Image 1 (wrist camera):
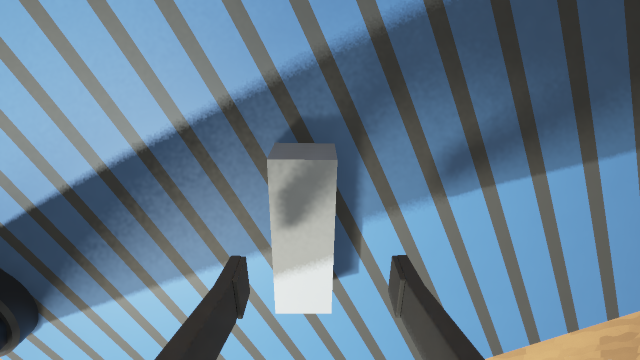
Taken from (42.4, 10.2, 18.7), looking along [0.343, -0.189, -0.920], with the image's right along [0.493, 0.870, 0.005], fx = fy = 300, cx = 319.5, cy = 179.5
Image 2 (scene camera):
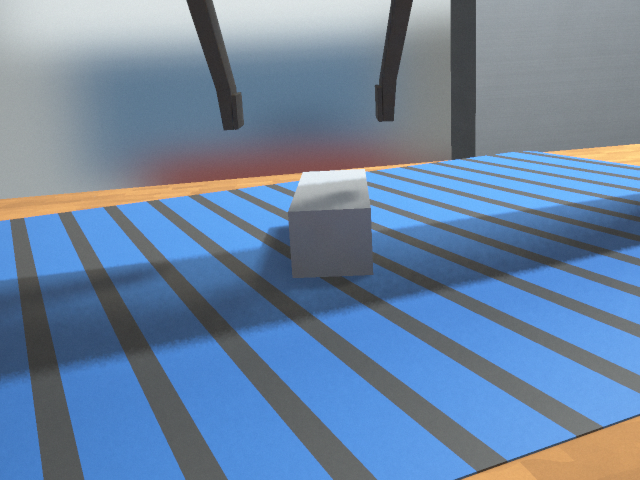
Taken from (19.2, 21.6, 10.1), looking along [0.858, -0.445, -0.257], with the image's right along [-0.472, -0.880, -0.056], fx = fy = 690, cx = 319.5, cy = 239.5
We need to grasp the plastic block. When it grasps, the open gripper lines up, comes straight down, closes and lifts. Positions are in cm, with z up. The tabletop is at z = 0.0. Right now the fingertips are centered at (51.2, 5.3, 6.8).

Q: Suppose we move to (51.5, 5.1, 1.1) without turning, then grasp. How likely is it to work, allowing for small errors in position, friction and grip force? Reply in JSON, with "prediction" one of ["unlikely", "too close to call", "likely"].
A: {"prediction": "likely"}

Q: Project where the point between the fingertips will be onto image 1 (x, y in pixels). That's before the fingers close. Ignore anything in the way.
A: (319, 219)
